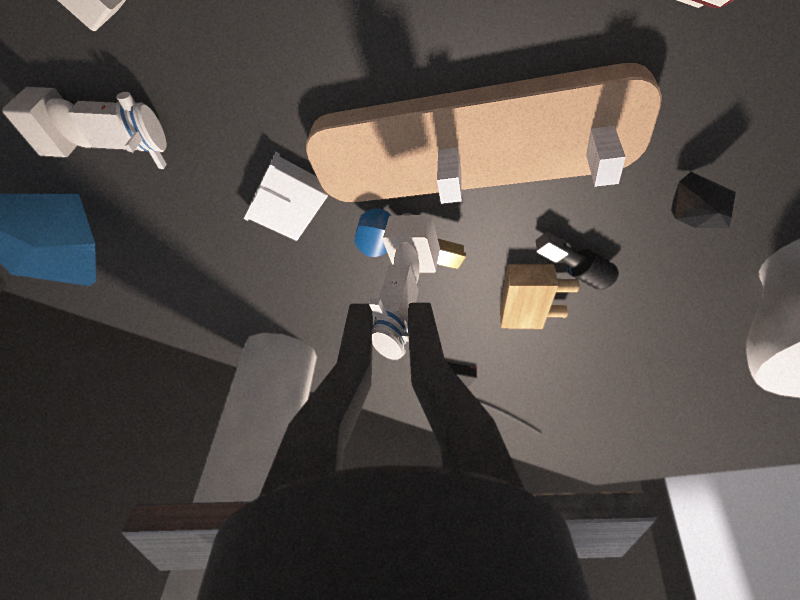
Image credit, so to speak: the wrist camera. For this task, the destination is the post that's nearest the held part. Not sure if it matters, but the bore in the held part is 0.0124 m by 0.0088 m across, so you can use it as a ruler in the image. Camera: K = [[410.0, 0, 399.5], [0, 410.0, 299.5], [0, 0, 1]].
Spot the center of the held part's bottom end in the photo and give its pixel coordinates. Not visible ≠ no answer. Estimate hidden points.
[415, 233]
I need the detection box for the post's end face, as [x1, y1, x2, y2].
[436, 177, 461, 203]
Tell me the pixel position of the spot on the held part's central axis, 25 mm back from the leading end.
[402, 284]
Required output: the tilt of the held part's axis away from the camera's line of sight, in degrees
49.4
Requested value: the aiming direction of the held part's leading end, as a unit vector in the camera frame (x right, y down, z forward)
[0.21, -0.83, 0.52]
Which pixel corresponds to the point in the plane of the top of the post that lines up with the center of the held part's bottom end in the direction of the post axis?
[416, 218]
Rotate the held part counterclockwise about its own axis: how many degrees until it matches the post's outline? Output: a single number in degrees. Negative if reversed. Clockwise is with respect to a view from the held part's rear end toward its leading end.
-0.9
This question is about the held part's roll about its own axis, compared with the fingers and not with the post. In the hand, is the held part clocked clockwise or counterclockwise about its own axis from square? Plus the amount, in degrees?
14.6° counterclockwise
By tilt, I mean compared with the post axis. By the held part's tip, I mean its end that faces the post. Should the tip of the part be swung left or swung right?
It should be swung left.
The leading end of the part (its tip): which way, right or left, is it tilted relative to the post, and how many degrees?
Right, 7.5°
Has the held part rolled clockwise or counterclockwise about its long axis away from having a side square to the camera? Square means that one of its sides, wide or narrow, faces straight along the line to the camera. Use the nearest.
counterclockwise
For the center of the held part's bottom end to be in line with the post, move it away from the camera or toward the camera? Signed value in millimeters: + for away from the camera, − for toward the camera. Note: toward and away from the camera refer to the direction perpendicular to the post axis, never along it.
-15
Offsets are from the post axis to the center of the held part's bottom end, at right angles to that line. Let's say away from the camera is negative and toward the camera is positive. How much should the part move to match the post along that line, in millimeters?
+15 mm
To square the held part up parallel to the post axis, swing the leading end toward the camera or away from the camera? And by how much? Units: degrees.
2.0° away
